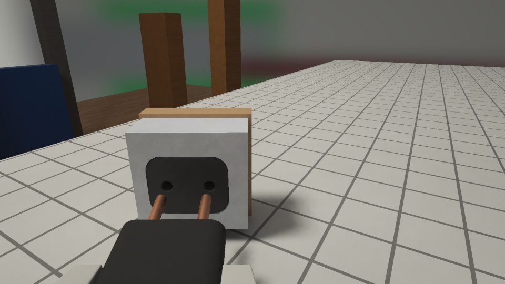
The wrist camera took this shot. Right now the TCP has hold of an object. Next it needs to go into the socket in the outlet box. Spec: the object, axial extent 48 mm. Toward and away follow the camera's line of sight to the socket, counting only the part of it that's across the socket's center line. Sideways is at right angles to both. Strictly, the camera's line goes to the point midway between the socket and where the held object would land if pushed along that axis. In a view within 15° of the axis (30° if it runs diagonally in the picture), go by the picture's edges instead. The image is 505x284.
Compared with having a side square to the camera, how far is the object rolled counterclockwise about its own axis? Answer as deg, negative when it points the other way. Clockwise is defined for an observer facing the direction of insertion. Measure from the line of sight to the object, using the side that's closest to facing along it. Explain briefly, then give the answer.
Across its tip, its midline runs from (157, 197) to (211, 197)
Square to the camera, that would run from (157, 191) to (210, 203)
So it's rolled about 18° counterclockwise
So: +18

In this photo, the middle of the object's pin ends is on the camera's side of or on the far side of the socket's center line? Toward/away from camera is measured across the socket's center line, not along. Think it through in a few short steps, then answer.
Tip at (184, 197), socket at (188, 186)
Gap along the axis ≈ 7.7 mm
Pushed straight in, it lands at (187, 188)
Its miss has a component of 1.8 px away from the camera
Scale that way ≈ 1.93 px/mm
Offset = 1.8 / 1.93 = 0.9 mm
So: far side

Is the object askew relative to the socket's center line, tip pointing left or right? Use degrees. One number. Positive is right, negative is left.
-4

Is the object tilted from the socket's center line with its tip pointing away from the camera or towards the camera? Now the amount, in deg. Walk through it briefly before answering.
If it were straight, the object would be seen about 34° from end-on
It's seen about 43° from end-on
Its tail end leans 43 - 34 = 9° away from the camera, so its tip points towards the camera
So: towards, 9 deg

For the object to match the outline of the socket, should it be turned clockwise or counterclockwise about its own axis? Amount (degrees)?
0 deg

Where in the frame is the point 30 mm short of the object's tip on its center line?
(168, 257)
